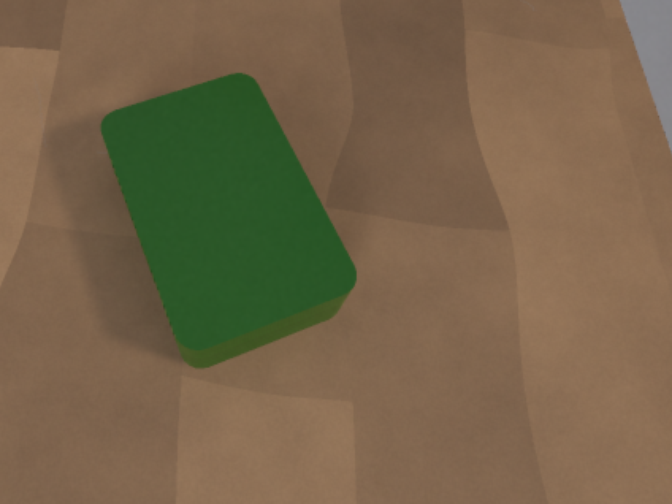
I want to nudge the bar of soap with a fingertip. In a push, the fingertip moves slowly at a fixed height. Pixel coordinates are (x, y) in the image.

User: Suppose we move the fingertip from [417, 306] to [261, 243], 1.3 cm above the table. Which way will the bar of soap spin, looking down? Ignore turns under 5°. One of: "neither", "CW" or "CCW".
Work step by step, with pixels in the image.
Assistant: In the image, it goes mostly left.
The center of mass is at [220, 213].
The push's line passes below the center of mass.
Pushing left, below the center of mass, turns it clockwise.
Answer: CW
